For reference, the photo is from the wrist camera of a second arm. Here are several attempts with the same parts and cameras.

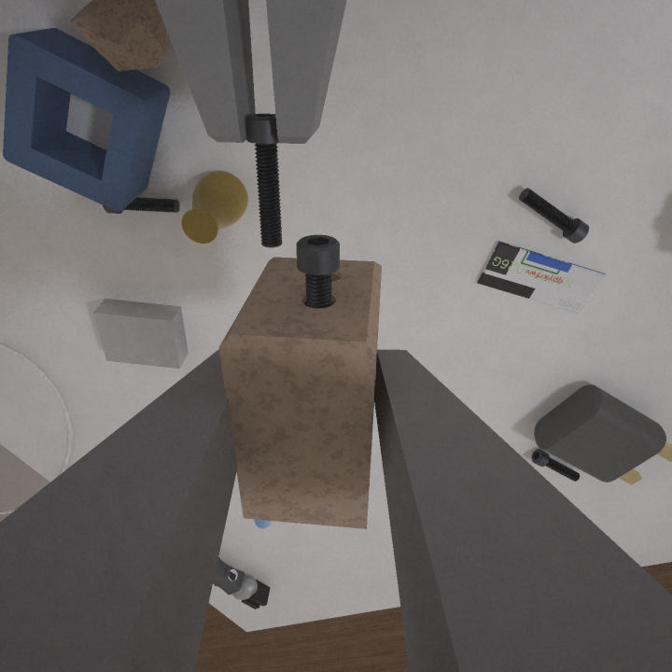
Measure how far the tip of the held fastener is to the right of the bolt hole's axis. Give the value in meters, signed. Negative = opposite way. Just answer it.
-0.0117
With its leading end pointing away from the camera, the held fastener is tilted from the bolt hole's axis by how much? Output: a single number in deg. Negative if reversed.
0
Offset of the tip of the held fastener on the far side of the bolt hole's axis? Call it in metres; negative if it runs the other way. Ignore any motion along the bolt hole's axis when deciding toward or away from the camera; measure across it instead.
0.0159
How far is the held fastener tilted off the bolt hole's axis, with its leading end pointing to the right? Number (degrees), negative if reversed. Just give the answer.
-1
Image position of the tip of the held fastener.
(271, 244)
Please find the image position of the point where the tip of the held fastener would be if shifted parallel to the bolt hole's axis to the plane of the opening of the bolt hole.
(272, 249)
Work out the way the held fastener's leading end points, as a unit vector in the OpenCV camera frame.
[-0.01, 0.85, 0.52]

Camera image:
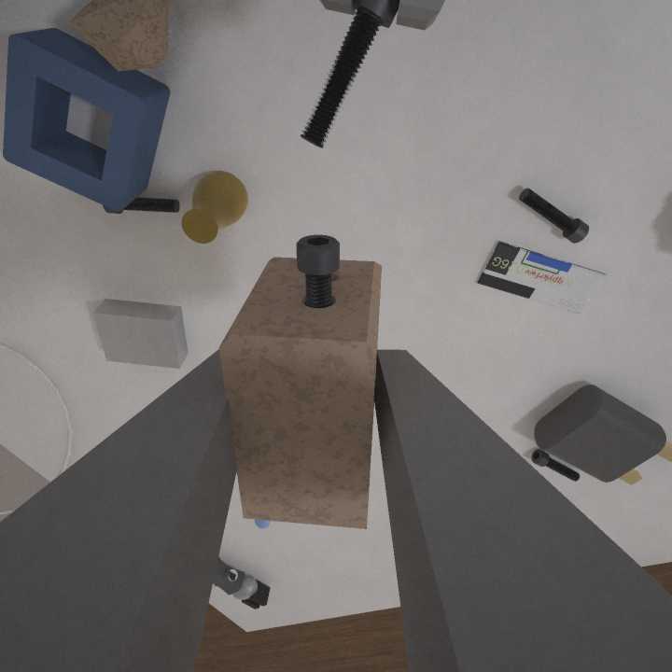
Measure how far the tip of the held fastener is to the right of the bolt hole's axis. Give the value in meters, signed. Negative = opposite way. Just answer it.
-0.0025
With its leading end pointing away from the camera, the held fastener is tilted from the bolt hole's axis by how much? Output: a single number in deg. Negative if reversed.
-5
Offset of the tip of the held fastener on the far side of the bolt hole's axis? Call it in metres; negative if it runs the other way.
0.0034
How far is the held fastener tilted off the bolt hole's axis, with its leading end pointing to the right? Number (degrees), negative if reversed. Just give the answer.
-27
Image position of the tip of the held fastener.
(311, 142)
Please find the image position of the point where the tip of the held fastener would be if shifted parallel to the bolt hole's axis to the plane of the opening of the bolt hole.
(314, 269)
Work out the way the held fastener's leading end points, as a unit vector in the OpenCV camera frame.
[-0.46, 0.80, 0.38]

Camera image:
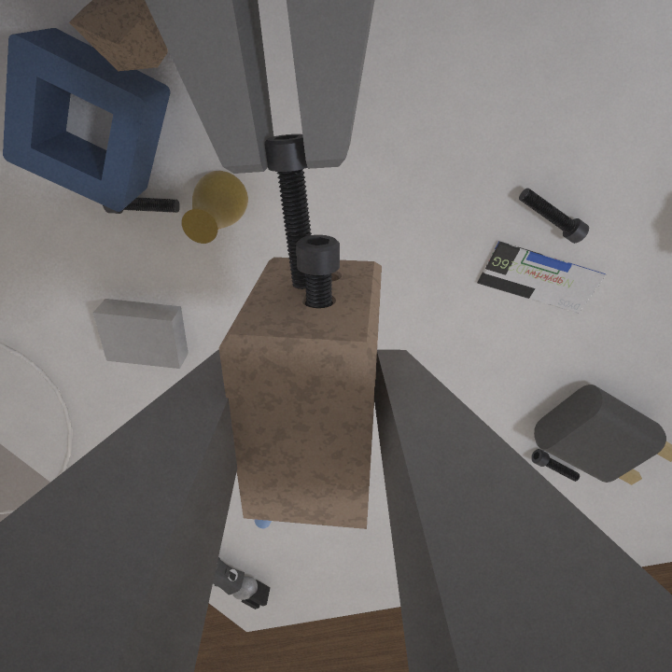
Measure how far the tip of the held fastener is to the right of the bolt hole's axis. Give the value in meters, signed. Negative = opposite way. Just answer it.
-0.0045
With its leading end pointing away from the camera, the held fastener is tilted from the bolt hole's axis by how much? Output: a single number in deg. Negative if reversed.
-1
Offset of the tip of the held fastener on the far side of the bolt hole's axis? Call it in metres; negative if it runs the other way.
-0.0049
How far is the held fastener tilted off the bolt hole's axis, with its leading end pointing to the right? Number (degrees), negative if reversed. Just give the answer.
5
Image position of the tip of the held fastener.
(304, 284)
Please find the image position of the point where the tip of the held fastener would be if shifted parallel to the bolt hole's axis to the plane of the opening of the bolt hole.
(304, 285)
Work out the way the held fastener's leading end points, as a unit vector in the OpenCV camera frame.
[0.08, 0.85, 0.51]

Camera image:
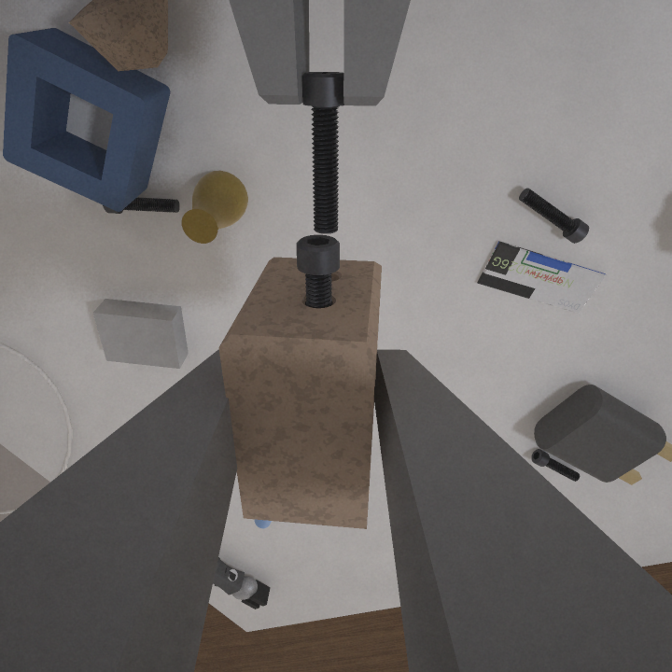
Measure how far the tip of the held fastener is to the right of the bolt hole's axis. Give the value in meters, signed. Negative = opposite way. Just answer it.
0.0000
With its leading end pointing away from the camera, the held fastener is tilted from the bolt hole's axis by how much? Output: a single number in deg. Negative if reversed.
0
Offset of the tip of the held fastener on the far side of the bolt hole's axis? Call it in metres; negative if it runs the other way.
0.0000
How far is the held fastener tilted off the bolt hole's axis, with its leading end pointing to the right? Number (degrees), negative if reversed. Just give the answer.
0
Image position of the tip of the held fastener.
(326, 230)
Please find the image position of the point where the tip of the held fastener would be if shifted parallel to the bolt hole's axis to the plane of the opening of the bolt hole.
(326, 275)
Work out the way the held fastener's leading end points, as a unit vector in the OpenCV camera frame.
[-0.01, 0.85, 0.52]
